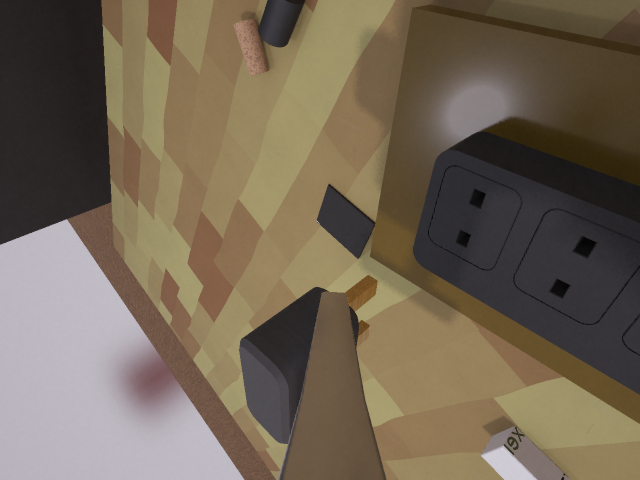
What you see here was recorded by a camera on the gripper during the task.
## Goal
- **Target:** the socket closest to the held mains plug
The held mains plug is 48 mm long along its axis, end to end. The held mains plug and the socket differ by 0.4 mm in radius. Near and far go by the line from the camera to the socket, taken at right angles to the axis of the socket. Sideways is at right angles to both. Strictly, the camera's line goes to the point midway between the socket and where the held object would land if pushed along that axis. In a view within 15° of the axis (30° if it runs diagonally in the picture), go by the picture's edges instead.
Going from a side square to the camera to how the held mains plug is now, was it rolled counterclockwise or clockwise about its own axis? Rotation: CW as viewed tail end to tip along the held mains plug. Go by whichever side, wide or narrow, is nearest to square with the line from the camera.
counterclockwise
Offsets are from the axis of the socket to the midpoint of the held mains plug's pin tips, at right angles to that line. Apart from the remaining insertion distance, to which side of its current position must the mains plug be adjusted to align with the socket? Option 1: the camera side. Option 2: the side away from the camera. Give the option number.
1
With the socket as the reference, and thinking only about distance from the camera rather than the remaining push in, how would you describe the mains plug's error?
Further from the camera than the target
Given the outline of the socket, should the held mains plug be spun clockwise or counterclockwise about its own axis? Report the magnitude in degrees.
1.4° clockwise
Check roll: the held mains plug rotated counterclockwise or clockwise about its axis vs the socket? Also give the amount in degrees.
1.4° counterclockwise
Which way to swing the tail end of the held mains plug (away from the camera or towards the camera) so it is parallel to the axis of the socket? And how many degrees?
0.2° towards
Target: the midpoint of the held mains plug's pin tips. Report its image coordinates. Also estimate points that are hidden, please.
[369, 307]
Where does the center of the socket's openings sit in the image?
[469, 219]
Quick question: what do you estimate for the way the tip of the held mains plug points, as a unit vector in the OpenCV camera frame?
[0.69, -0.43, 0.58]
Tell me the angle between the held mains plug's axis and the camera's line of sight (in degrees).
54.5
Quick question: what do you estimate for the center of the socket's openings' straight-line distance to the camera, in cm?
19.3 cm
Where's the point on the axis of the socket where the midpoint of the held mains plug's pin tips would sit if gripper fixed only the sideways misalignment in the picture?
[370, 303]
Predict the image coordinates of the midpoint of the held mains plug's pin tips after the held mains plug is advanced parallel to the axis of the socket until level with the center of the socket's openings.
[468, 222]
